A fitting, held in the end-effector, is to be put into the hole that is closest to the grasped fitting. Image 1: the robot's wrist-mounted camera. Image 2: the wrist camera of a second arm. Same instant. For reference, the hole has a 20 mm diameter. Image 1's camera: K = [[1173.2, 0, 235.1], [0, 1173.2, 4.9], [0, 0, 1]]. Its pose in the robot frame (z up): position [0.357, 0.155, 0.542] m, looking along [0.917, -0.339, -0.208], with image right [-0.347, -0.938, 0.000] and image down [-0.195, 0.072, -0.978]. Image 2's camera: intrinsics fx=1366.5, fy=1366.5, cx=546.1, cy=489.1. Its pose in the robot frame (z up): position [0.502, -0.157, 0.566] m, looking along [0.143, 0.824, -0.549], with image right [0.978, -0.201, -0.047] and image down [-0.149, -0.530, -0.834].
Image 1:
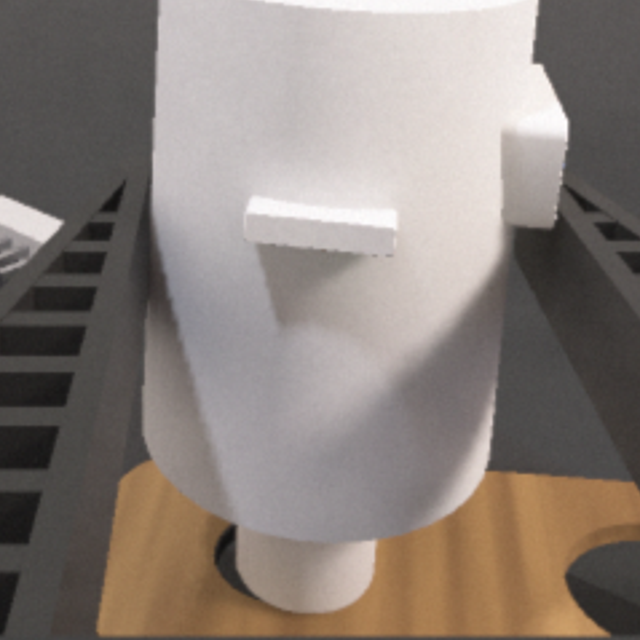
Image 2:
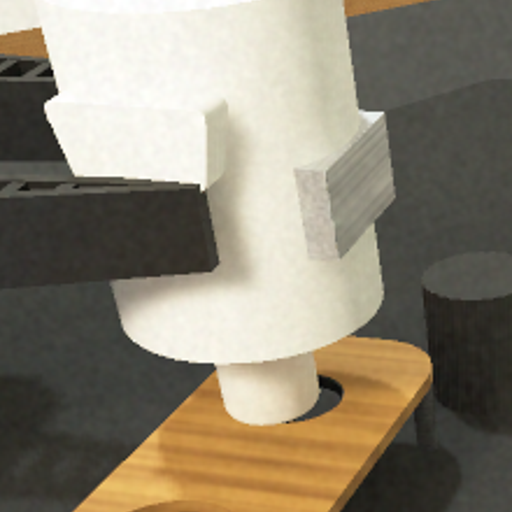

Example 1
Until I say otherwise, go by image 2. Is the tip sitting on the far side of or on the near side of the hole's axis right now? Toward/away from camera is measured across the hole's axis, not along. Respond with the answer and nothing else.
Near side

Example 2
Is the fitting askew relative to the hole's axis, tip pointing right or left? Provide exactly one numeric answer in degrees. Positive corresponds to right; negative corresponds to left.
1

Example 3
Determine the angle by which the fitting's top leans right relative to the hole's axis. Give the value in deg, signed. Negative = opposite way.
-1

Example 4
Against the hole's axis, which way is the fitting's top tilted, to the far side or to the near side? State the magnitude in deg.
Near side, 3 deg

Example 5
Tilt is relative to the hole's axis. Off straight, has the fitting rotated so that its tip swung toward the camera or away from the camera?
Away from the camera
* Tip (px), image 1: [303, 566]
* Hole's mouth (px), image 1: [285, 553]
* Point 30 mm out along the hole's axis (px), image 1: [287, 364]
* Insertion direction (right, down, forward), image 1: [0.00, 0.98, 0.21]
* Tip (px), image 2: [272, 400]
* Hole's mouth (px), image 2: [293, 397]
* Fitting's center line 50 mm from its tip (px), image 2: [226, 171]
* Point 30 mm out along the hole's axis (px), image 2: [271, 263]
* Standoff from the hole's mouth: 1 mm
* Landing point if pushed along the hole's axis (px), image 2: [273, 403]
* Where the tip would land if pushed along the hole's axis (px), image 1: [303, 570]
